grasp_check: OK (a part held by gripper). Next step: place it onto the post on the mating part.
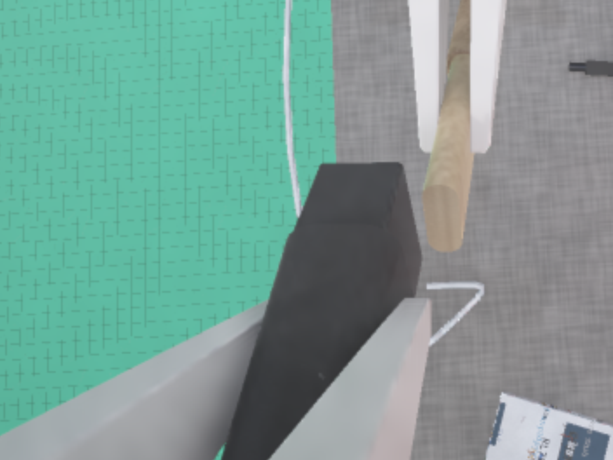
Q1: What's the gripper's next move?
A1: Swing the part's back end 2.0° closer to the camera, pivoting on its leading end. Move the part 16.4 mm right and 10.7 mm farther from the camera. Then slide it straight on.

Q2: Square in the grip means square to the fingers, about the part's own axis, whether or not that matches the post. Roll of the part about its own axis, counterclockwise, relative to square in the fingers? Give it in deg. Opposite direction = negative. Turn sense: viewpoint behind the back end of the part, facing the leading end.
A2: 0.0

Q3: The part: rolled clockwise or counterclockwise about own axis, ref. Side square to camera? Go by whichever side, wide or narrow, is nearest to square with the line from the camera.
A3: Counterclockwise

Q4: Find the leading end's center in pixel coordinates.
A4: x=374, y=214

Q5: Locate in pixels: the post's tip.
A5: x=442, y=219

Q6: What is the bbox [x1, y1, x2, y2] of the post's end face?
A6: [421, 185, 462, 251]

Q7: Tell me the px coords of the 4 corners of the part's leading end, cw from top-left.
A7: x=318, y=162, x=403, y=161, x=423, y=260, x=349, y=260

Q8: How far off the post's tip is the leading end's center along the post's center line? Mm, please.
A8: 10.9 mm

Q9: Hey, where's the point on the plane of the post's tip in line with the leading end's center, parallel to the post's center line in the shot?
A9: x=384, y=179

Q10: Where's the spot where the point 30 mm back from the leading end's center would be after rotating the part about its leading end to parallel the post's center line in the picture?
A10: x=336, y=341
